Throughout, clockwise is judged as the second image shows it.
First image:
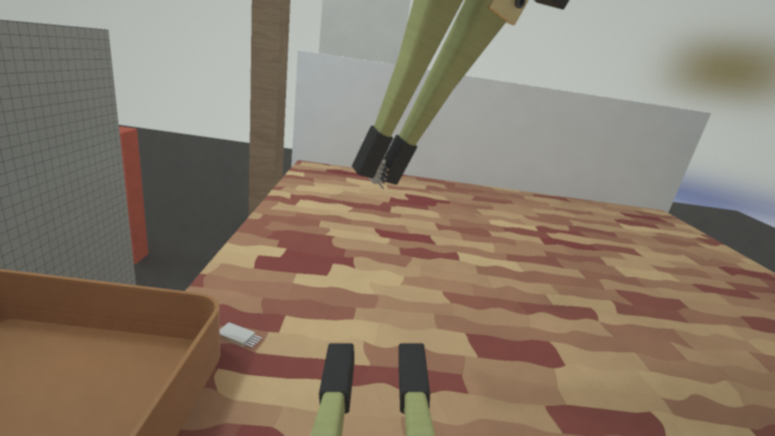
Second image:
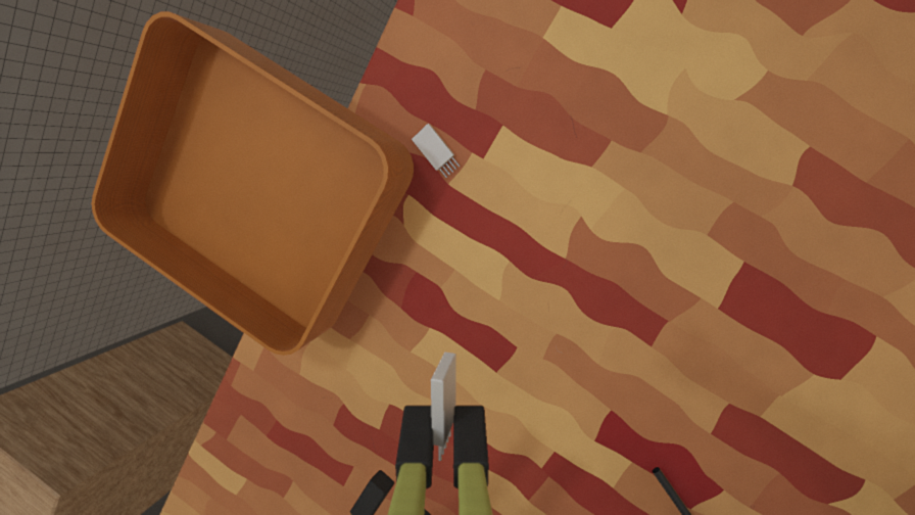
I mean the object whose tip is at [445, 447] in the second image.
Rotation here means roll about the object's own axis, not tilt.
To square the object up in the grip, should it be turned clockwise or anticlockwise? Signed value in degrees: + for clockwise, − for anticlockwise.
-15
